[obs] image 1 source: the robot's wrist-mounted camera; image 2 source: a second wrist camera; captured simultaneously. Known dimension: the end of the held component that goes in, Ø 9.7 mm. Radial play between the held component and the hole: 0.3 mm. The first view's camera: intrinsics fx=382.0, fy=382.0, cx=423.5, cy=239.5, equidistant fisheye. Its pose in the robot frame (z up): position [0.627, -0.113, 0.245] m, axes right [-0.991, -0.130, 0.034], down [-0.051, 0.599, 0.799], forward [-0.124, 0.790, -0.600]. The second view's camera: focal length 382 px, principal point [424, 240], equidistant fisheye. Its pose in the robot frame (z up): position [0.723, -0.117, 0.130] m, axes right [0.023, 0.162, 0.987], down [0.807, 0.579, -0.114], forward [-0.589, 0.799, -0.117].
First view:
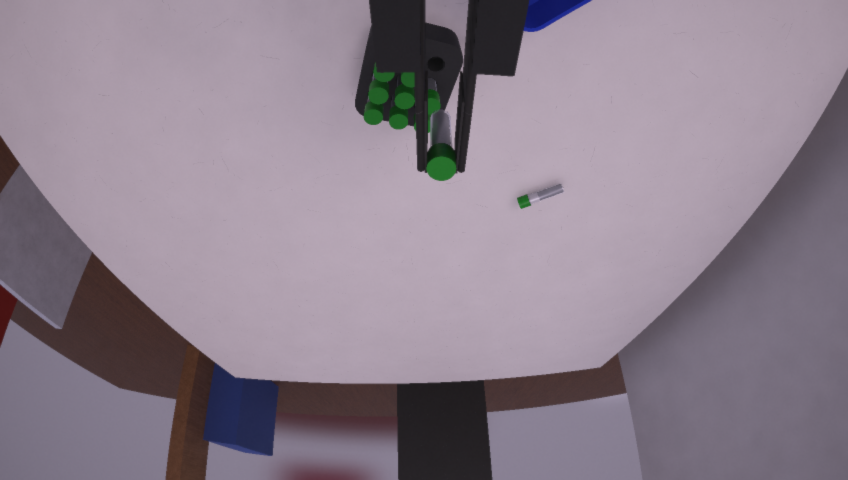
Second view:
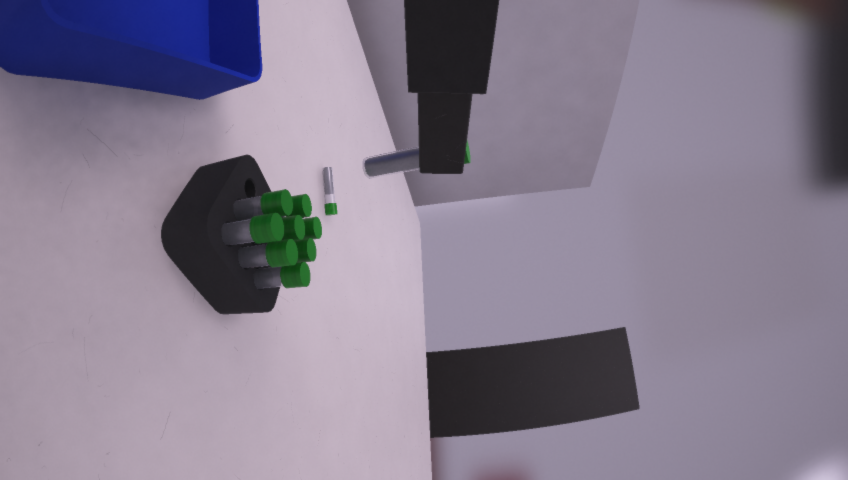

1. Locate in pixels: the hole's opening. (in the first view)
[435, 64]

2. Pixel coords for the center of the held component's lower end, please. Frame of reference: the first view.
[440, 117]

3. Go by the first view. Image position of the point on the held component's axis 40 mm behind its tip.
[441, 161]

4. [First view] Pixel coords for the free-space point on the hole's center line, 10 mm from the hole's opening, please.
[436, 72]

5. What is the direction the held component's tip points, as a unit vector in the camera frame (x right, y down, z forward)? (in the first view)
[0.03, -0.71, 0.71]

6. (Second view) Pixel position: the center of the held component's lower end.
[366, 168]

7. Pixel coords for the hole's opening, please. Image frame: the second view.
[250, 189]

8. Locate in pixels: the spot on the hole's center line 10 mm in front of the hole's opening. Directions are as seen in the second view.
[267, 186]

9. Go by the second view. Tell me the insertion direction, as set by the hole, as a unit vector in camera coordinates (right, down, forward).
[-0.99, 0.11, 0.12]

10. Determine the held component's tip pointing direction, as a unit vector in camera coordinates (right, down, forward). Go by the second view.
[-0.96, 0.12, 0.27]

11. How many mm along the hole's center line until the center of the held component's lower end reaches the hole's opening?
60.8 mm

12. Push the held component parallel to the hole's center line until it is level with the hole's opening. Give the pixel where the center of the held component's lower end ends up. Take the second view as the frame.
[248, 189]

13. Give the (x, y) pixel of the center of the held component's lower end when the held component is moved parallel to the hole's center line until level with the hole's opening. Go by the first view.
[433, 62]

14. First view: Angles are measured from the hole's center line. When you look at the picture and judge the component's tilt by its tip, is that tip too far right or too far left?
The tip is too far right.

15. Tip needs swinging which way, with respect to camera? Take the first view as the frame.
Toward the camera.

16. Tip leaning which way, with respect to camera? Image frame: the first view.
Away from the camera.

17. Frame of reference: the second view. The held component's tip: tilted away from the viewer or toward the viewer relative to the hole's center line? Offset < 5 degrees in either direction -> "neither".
Away

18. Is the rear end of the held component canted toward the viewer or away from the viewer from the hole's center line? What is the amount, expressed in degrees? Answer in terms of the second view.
Toward, 8 degrees

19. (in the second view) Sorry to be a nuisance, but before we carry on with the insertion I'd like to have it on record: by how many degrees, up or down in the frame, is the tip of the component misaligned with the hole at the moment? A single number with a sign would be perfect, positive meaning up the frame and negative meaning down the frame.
-3°

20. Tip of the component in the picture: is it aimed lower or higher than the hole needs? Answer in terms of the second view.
lower
